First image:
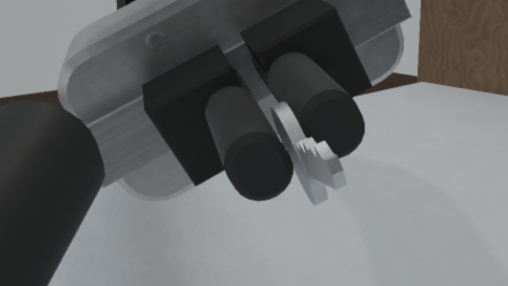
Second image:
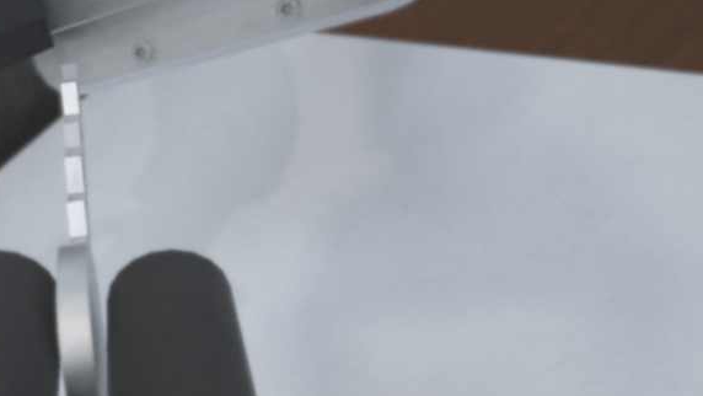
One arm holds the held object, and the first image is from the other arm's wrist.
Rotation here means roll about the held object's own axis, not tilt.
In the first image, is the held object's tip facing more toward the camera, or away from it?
Toward
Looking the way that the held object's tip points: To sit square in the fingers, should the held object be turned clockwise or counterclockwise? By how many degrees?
6° clockwise
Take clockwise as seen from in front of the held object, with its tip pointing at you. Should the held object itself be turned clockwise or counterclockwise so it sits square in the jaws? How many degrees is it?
6° counterclockwise
